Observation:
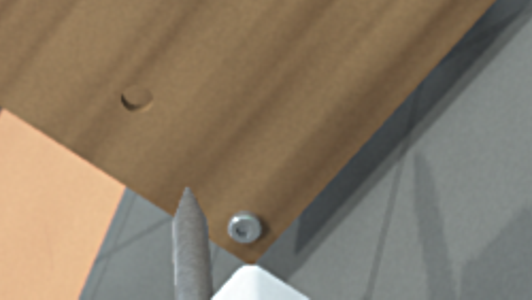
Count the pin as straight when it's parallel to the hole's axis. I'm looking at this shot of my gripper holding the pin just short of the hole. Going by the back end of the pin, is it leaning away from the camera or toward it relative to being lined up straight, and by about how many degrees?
Away from the camera, 3.5°
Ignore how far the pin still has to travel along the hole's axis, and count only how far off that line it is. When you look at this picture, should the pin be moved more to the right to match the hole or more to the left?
left
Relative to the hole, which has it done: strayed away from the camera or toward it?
toward
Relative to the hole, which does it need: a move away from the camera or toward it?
away
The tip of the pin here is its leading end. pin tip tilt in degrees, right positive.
-5.6
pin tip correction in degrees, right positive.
5.6
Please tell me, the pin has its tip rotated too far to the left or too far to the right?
Too far to the left.
